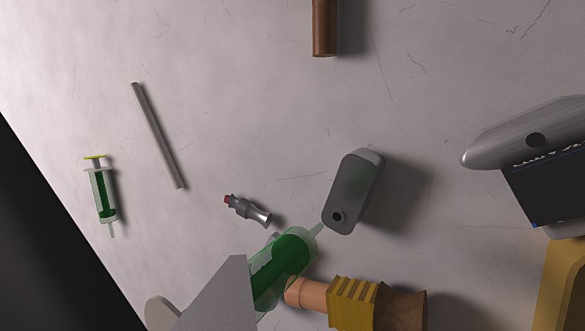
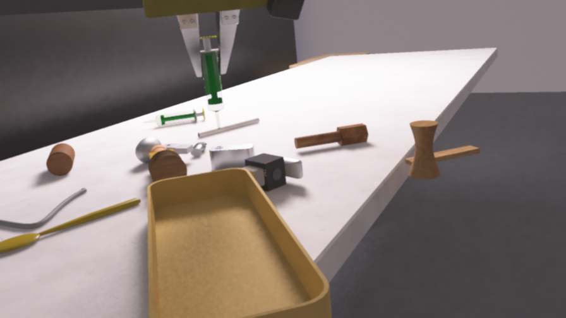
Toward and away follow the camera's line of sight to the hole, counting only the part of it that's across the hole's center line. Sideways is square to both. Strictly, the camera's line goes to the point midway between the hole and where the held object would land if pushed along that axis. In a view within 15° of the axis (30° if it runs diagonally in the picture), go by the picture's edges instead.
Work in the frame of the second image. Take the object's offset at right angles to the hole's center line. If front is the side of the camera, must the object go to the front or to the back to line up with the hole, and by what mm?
To the front, 1.7 mm.
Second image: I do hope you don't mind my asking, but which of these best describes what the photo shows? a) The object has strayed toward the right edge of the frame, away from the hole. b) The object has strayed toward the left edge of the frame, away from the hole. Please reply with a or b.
a
